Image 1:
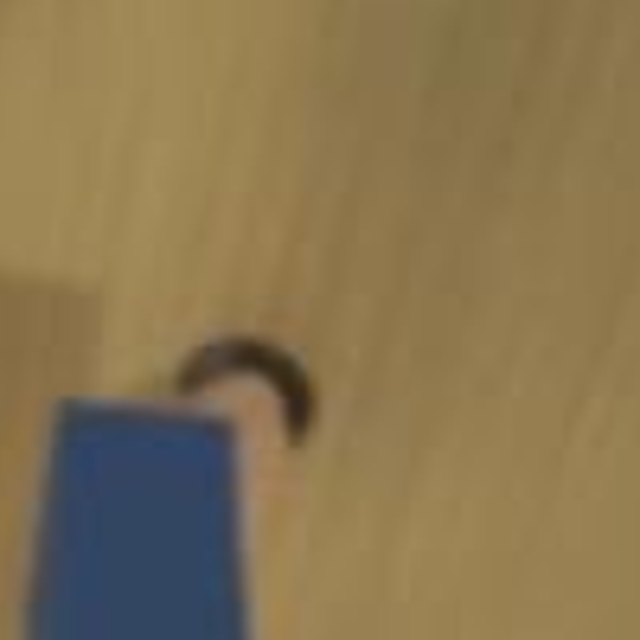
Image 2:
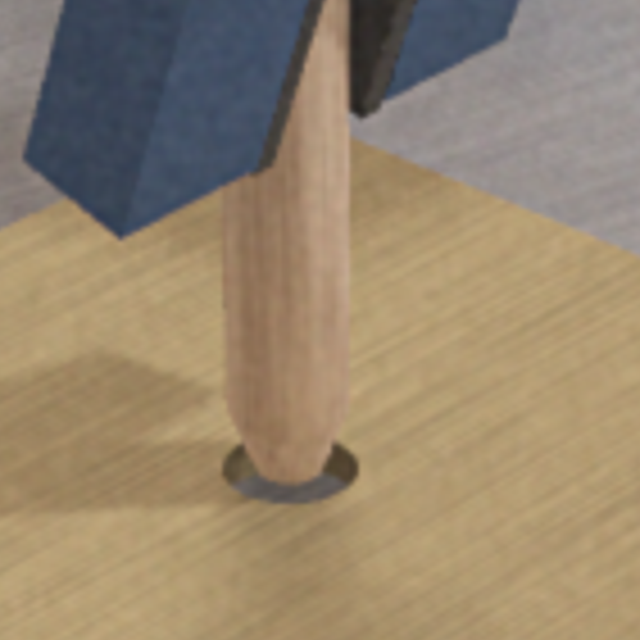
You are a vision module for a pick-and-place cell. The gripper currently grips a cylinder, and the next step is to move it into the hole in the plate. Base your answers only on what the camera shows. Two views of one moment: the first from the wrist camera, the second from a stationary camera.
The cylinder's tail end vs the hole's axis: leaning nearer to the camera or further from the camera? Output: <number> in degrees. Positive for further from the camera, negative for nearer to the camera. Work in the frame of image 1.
1
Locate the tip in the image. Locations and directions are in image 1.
(245, 402)
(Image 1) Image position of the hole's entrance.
(246, 399)
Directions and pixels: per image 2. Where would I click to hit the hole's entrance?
(290, 468)
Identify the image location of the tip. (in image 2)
(289, 466)
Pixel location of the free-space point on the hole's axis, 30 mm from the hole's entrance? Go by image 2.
(287, 91)
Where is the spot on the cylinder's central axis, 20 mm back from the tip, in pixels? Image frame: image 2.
(285, 220)
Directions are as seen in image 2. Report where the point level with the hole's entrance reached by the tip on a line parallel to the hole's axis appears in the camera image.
(289, 468)
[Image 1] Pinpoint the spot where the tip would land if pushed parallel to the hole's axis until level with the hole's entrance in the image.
(245, 400)
